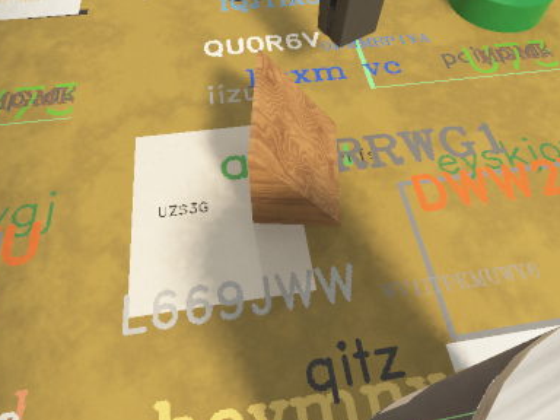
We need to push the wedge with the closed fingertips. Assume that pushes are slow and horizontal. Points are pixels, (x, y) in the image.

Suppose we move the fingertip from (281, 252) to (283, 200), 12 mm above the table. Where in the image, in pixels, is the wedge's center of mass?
(286, 149)

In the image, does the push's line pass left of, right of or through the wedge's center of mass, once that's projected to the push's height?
Through it

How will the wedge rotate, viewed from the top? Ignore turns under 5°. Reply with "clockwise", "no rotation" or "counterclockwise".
no rotation
